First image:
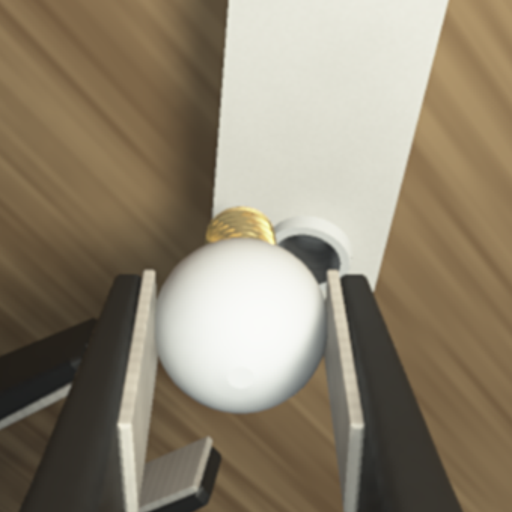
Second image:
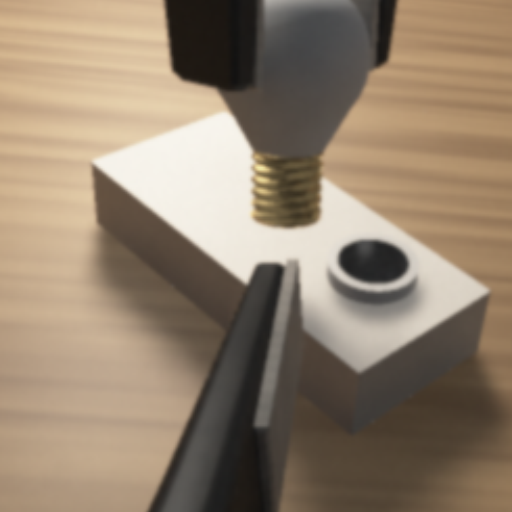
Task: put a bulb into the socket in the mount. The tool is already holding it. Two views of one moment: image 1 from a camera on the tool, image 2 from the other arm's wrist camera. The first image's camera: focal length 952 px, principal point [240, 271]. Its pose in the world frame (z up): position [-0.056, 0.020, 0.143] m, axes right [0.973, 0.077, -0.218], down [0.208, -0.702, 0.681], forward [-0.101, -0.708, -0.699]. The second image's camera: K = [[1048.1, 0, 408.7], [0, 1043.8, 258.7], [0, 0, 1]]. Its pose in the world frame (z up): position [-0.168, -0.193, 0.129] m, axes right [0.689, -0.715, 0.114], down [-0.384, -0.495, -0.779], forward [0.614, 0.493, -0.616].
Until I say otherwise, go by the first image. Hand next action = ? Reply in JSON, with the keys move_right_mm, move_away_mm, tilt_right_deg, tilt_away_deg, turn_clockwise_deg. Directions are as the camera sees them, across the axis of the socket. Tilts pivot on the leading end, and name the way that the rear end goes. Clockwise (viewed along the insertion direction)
{"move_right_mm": 12.3, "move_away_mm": 9.1, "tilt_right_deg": -10, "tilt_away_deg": 16, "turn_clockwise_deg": 0}
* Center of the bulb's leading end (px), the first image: [240, 235]
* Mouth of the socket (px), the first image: [306, 260]
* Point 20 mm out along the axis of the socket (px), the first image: [286, 340]
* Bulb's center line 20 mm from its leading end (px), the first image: [241, 299]
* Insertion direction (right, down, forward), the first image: [0.22, -0.68, 0.70]
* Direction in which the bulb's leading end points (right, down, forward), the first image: [0.00, -0.51, 0.86]
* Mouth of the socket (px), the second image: [373, 261]
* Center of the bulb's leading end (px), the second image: [286, 218]
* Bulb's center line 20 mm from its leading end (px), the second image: [289, 98]
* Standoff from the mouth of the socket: 8 mm
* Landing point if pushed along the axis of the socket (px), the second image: [284, 256]
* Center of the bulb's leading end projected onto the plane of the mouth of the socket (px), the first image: [251, 205]

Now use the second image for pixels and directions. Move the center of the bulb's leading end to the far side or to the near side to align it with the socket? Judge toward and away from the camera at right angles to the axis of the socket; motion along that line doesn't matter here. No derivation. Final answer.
Far side

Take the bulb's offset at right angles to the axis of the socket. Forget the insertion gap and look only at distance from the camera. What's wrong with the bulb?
Too close to the camera.
